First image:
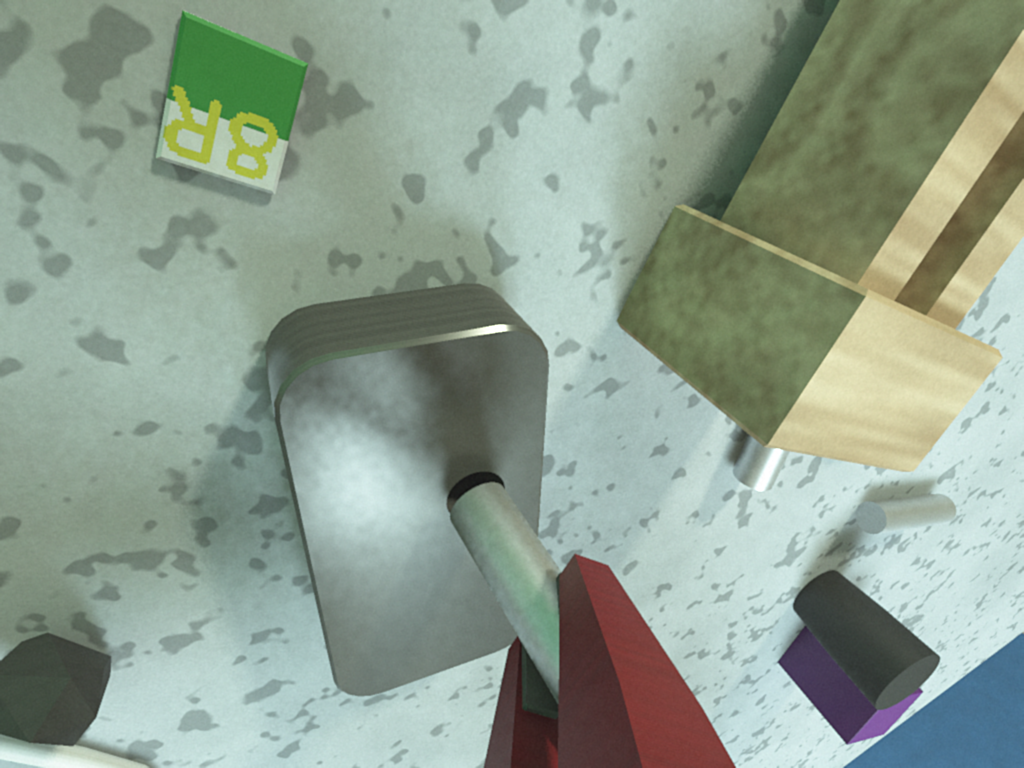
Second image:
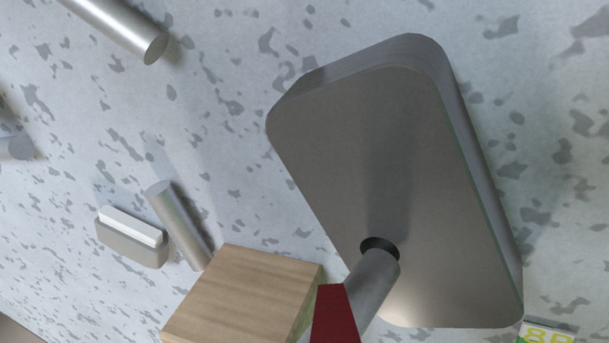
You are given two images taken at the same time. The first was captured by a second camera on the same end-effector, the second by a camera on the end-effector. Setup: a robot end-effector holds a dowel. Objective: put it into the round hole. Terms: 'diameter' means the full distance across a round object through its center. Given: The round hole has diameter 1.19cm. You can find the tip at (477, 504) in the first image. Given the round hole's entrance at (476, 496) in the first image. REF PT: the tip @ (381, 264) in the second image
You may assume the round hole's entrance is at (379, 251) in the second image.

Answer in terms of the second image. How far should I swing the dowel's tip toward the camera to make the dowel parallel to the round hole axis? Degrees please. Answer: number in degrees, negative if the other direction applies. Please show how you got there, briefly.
Tip at (381, 264)
10 mm back along its center line: (366, 287)
If it were straight, that would be at (373, 292)
The difference has a component of 1.4 px toward the camera
At about 2.24 px/mm, that's 1.4 / 2.24 = 0.6 mm
Its tail end leans asin(0.6 / 10) = 3° that way, so its tip points away from the camera
So: 3
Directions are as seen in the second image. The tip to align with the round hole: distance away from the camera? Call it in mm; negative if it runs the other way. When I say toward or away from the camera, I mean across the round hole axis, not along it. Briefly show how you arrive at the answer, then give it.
The second image: tip at (381, 264), round hole at (379, 251)
The first image: tip at (477, 504), round hole at (476, 496)
Let g be the gap along the axis, d the offset away from the second image's camera, and s the offset to the right in the second image
s ≈ 1.7 mm
In the second image it looks 3.3 mm out along the axis: 0.75 g + 0.66 d - 0.01 s = 3.3
In the first image it looks 1.5 mm out along the axis: 0.72 g - 0.4 d - 0.57 s = 1.5
Solving: g = 3.8 mm, d = 0.7 mm
So: -0.7
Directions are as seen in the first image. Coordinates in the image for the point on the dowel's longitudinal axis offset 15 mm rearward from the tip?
(519, 569)
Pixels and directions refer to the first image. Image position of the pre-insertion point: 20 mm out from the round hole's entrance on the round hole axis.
(516, 573)
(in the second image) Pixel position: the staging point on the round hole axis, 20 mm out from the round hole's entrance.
(361, 308)
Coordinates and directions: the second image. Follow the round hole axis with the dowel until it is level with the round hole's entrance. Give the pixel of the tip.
(384, 255)
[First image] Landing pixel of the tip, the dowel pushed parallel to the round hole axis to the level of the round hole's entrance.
(470, 491)
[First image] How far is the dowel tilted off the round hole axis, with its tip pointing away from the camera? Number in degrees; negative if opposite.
-13
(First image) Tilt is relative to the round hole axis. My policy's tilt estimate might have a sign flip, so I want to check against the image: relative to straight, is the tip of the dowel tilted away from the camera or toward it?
The tip is tilted toward the camera.
